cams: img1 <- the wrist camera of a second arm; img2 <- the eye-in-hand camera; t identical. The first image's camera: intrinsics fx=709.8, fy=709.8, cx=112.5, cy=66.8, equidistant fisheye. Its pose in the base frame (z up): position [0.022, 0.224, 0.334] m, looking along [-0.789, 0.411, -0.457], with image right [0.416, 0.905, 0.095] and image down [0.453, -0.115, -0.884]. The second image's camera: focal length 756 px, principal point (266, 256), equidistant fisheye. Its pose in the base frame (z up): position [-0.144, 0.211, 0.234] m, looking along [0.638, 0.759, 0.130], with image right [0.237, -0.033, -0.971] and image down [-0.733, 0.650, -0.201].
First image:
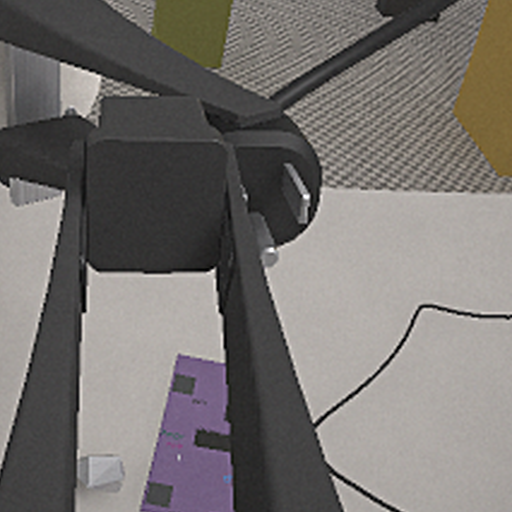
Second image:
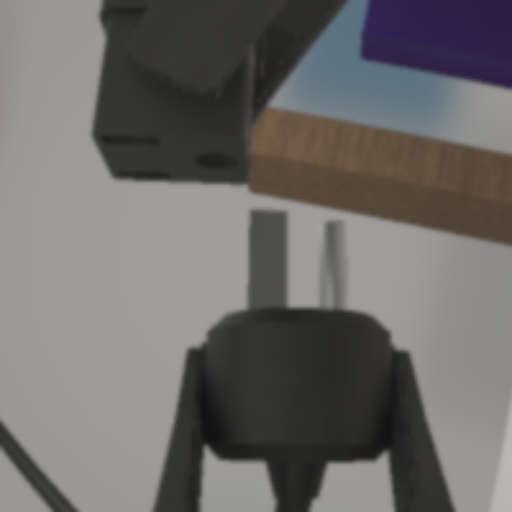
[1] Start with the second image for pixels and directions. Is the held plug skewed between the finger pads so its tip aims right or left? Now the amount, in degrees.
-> 0.0°
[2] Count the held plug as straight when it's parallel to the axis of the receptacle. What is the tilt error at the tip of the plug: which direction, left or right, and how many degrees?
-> Left, 1.7°
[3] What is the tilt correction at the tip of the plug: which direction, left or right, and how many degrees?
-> Right, 1.7°
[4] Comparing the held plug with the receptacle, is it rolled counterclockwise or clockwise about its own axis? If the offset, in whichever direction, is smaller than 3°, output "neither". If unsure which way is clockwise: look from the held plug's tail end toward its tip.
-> neither
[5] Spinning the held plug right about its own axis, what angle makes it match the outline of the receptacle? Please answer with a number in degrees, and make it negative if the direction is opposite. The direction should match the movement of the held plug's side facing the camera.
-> 0.0
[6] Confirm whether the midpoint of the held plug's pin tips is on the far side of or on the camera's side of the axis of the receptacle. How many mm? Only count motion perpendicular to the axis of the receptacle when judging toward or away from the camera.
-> Far side, 24.2 mm
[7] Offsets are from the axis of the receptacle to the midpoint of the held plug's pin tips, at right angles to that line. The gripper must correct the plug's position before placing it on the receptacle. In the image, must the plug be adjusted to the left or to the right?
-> To the left
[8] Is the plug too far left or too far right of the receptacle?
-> right
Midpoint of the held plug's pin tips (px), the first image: (271, 234)
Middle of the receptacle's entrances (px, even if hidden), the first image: (149, 148)
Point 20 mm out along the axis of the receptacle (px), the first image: (145, 111)
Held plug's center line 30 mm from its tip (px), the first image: (246, 174)
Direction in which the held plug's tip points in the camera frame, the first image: [-0.01, 0.26, -0.97]
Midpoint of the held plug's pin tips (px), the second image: (298, 222)
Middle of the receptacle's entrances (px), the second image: (174, 159)
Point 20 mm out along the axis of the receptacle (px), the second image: (162, 301)
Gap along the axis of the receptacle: 0.4 mm
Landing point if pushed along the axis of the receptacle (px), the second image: (298, 220)
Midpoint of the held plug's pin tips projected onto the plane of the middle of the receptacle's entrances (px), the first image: (271, 235)
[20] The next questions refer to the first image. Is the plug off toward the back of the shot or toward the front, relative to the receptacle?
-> Toward the back
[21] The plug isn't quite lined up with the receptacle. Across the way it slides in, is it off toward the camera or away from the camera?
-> away
